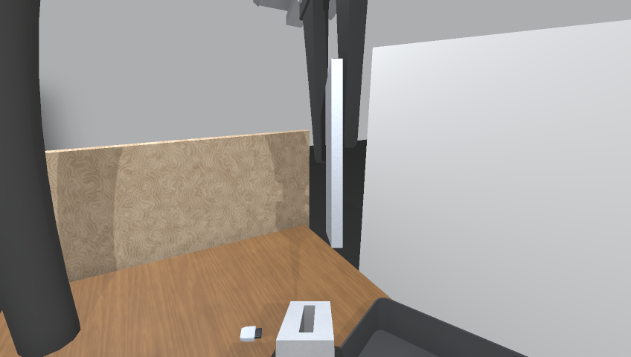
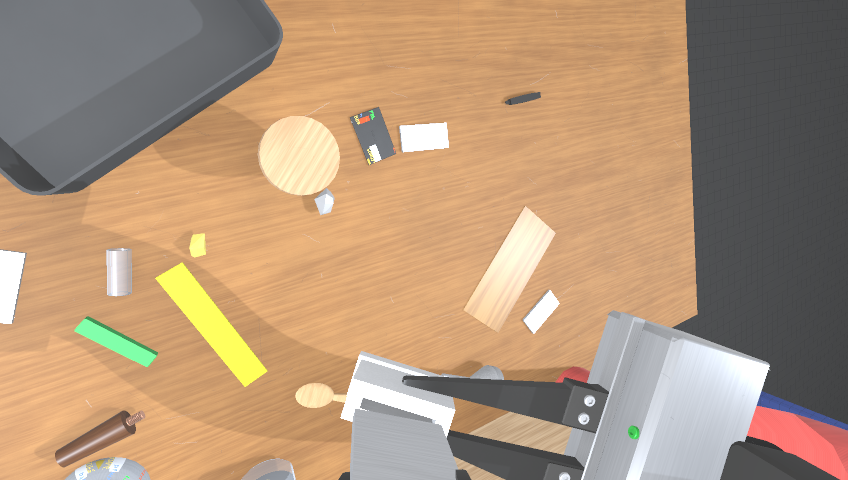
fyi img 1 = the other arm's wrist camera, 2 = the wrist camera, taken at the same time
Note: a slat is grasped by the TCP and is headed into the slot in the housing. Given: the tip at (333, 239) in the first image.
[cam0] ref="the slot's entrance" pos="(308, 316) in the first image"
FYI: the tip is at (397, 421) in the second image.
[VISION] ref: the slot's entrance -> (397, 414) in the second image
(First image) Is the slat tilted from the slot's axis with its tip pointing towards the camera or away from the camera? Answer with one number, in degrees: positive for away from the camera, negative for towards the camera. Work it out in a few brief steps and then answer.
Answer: If it were straight, the slat would be seen about 87° from end-on
It's seen about 79° from end-on
Its back end leans 87 - 79 = 8° towards the camera, so its tip points away from the camera
Answer: 8
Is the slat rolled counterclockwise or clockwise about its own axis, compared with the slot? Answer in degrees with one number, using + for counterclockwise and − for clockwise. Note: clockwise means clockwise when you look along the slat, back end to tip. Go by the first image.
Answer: 3
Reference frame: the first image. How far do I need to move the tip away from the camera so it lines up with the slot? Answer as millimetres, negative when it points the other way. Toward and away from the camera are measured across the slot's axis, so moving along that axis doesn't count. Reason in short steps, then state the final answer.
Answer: The first image: tip at (333, 239), slot at (308, 316)
The second image: tip at (397, 421), slot at (397, 414)
Let g be the gap along the axis, d the offset away from the first image's camera, and s the offset to the right in the first image
s ≈ 8.7 mm
In the first image it looks 24.7 mm out along the axis: 0.96 g + 0.28 d - 0.01 s = 24.7
In the second image it looks 0.2 mm across the axis (right is positive): -0.98 d + 0.18 s = 0.2
Solving: g = 25.4 mm, d = 1.4 mm
Answer: -1.4
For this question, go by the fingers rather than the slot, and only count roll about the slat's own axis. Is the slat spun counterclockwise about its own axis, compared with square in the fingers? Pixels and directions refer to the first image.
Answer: no
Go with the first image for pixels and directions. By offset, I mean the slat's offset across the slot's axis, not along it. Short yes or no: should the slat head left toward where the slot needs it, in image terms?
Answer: Yes
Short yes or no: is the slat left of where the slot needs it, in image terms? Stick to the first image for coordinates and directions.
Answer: No
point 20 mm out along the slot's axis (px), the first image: (308, 255)
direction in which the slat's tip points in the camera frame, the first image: [0.00, 1.00, 0.01]
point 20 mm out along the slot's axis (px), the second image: (394, 440)
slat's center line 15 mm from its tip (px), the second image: (402, 447)
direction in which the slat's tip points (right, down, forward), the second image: [-0.14, -0.05, 0.99]
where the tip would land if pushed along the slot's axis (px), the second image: (401, 390)
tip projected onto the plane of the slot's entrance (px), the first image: (334, 315)
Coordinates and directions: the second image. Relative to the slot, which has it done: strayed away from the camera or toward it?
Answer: toward
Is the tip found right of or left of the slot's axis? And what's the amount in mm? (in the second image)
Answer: 0.2 mm right
